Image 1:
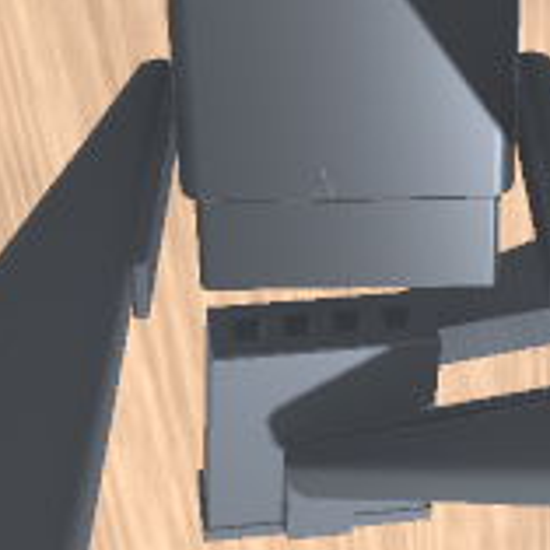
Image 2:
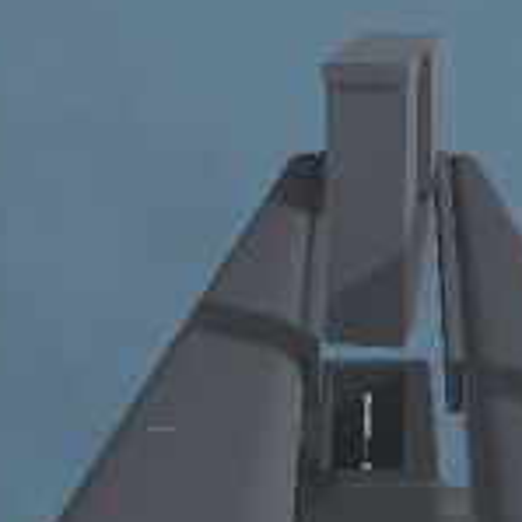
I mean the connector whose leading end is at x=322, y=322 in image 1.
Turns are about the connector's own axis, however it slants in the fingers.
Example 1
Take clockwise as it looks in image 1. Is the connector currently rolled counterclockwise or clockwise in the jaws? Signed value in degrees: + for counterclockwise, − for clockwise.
+8

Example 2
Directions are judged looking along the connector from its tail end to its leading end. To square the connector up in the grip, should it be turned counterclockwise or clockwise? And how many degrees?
8° counterclockwise

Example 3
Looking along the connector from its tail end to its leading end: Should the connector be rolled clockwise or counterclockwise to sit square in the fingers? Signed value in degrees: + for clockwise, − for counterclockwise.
-8

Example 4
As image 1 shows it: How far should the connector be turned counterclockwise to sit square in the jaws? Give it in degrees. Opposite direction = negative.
-8
